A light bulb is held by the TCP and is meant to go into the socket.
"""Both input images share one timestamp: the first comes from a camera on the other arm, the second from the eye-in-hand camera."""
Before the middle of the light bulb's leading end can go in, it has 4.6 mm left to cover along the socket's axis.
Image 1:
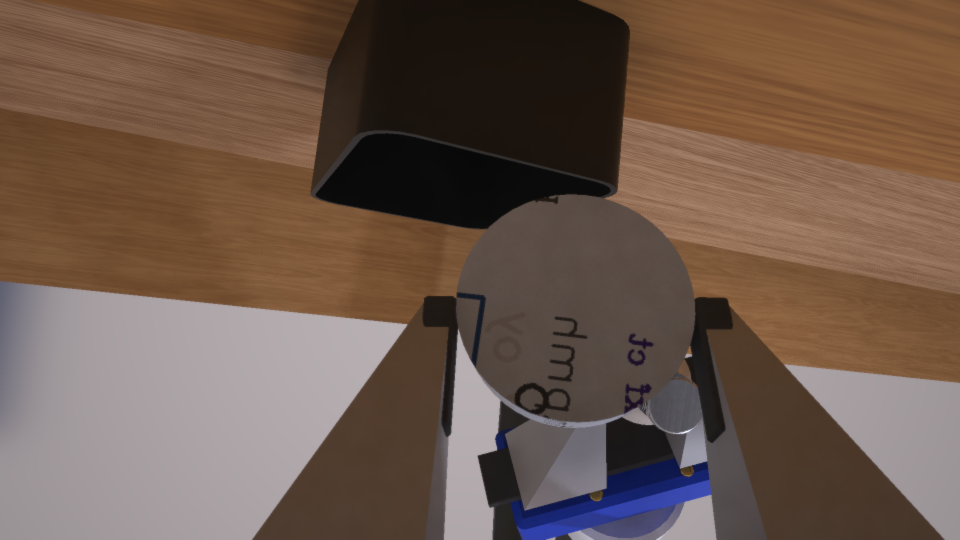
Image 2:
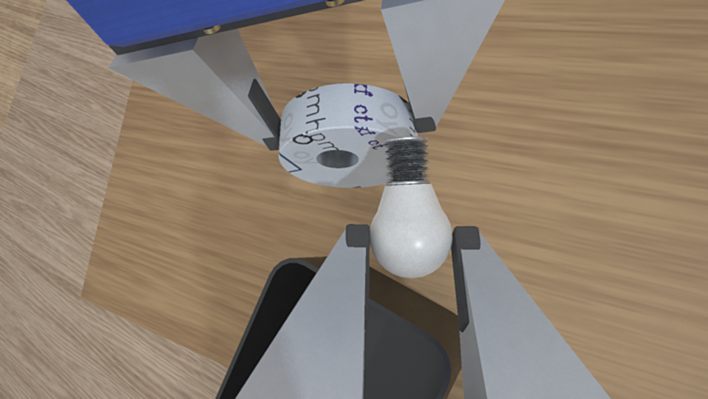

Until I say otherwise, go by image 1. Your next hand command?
Swing the light bulb's tail end 3 degrees right and 20 degrees down in the image, pivoting on its leading end. Shift the light bulb 27.8 mm left and 16.9 mm up in the image. Then slide it straight in.
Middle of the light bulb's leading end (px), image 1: (677, 406)
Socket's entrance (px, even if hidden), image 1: (556, 333)
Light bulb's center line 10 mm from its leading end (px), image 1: (664, 396)
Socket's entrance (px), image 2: (337, 159)
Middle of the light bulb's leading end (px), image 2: (406, 139)
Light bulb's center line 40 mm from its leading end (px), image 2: (411, 270)
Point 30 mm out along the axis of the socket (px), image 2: (336, 239)
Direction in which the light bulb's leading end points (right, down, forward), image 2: [-0.04, -1.00, -0.01]
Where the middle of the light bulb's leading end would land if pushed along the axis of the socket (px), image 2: (405, 126)
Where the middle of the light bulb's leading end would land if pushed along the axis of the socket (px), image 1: (681, 404)
